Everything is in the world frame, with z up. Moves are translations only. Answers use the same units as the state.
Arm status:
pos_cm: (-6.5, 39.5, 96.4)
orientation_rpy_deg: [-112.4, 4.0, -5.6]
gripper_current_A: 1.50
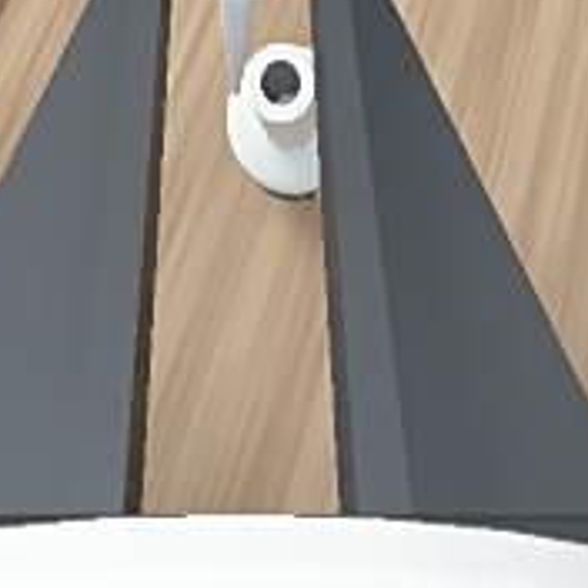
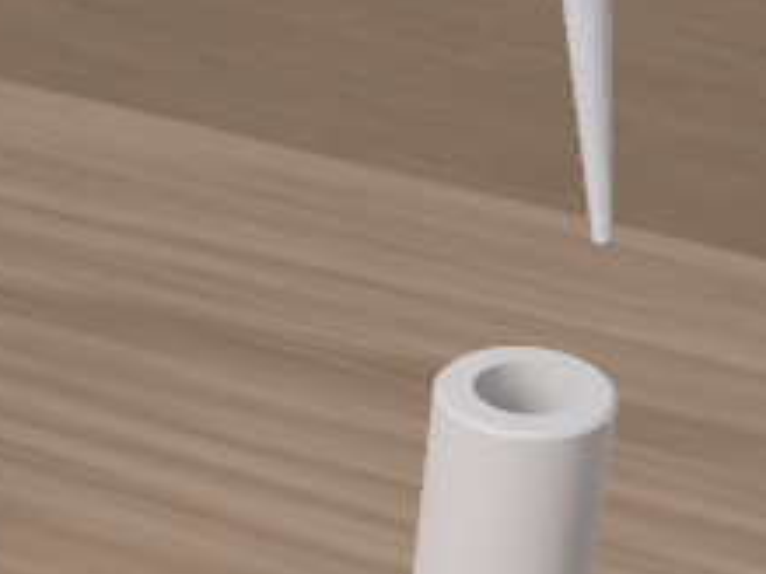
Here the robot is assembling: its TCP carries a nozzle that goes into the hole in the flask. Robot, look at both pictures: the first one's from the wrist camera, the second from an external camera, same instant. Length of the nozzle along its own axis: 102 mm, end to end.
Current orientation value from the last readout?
[-112.4, 4.0, -5.6]
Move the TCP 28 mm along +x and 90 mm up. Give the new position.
(-3.7, 39.5, 105.4)
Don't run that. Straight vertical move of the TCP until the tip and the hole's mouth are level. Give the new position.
(-6.5, 39.5, 94.9)
